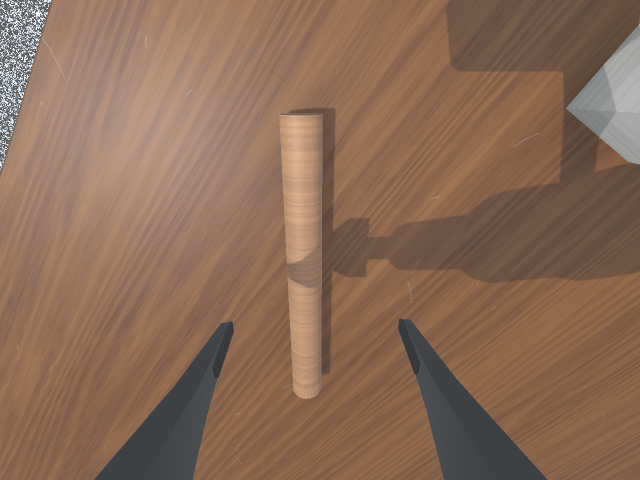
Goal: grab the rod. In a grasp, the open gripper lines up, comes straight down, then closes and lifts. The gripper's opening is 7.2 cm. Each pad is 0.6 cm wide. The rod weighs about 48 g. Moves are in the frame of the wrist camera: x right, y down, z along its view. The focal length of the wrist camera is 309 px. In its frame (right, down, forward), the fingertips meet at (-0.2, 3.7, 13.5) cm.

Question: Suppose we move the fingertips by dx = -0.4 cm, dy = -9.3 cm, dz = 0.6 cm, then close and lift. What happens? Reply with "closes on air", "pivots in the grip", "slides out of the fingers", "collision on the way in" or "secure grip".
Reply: secure grip
